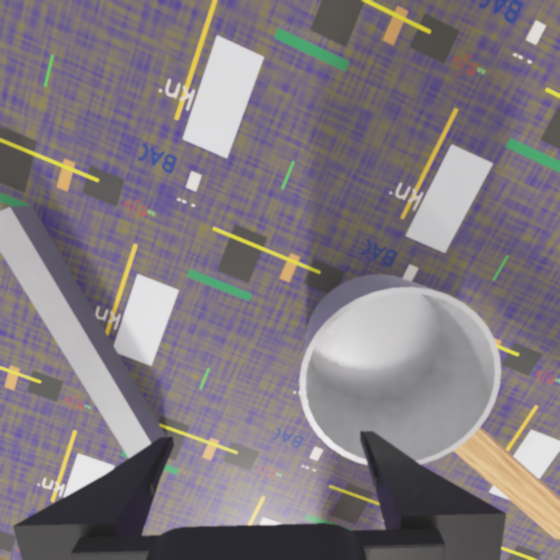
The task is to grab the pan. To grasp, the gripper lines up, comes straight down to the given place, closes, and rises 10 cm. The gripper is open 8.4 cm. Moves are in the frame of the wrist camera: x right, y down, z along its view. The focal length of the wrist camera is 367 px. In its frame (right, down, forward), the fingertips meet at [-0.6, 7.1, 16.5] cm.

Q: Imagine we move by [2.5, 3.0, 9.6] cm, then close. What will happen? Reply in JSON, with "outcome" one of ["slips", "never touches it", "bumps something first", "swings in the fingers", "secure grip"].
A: {"outcome": "swings in the fingers"}

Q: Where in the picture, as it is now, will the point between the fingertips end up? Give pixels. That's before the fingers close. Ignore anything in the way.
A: [307, 422]

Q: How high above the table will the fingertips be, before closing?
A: 3.7 cm

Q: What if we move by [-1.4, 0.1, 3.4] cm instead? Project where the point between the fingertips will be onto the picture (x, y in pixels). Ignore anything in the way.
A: [243, 412]

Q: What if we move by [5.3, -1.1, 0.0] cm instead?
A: [384, 414]

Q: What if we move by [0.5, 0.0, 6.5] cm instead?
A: [278, 392]

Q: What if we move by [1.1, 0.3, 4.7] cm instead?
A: [288, 408]

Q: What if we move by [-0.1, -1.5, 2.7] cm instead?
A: [266, 387]

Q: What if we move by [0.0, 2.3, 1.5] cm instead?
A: [267, 472]

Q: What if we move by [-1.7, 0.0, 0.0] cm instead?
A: [229, 438]
